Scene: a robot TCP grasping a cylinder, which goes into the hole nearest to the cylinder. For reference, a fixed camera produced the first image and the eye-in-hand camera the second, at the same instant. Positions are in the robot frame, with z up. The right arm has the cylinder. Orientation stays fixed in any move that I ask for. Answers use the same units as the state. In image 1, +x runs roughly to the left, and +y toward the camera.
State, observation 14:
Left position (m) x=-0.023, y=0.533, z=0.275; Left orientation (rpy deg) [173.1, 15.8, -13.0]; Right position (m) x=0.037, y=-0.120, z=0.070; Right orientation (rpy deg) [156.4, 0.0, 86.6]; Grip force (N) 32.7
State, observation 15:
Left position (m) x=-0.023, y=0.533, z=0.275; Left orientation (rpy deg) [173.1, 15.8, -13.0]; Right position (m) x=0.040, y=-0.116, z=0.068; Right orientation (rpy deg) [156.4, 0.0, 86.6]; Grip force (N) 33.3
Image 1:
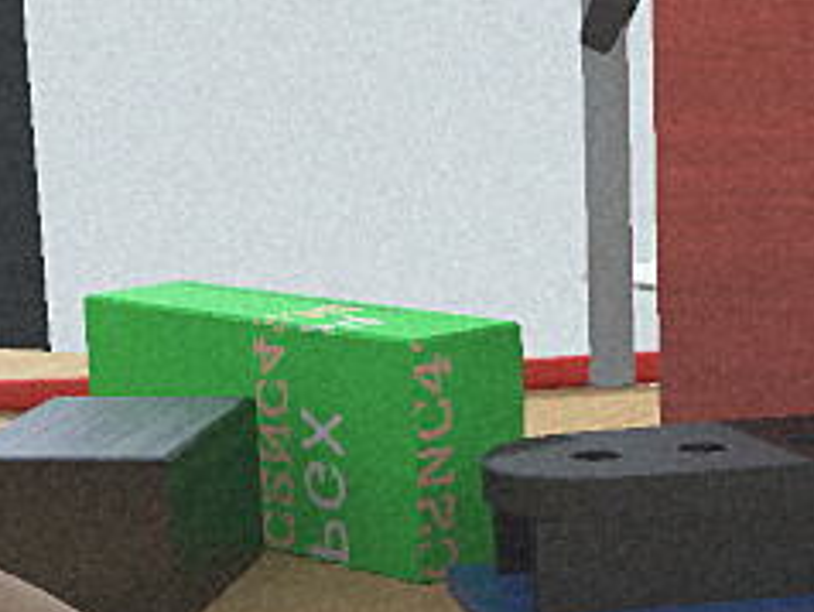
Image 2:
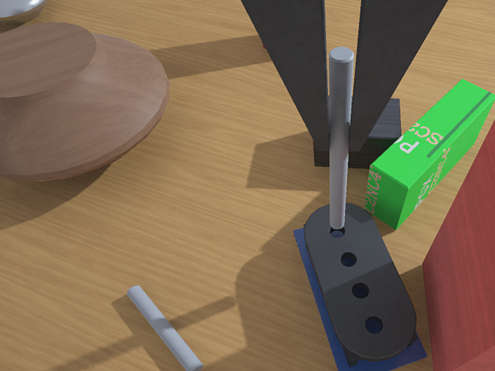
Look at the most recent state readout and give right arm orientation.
[156.4, 0.0, 86.6]
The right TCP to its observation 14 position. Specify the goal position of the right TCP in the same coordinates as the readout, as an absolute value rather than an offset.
x=0.037, y=-0.120, z=0.070
